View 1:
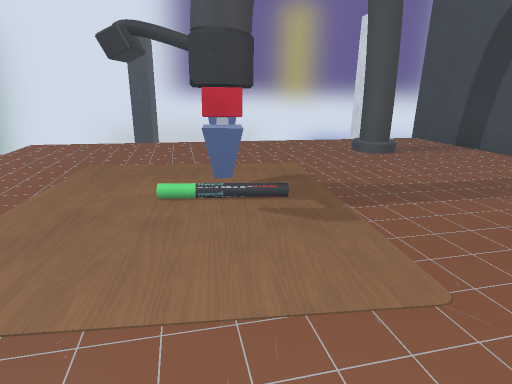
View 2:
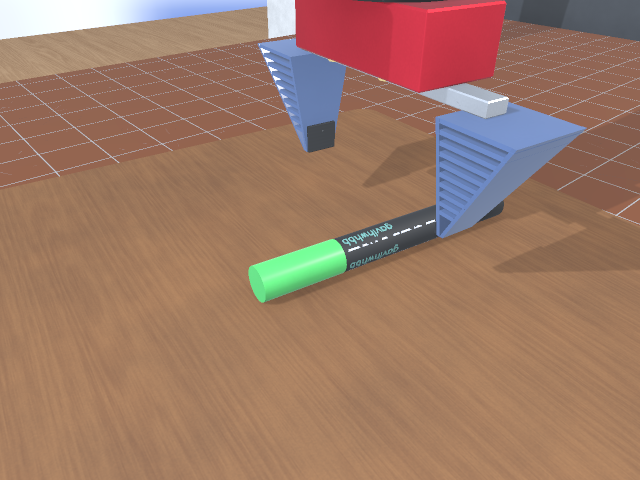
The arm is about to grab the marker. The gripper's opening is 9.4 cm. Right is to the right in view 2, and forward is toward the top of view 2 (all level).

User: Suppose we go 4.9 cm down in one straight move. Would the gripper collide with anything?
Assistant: Yes
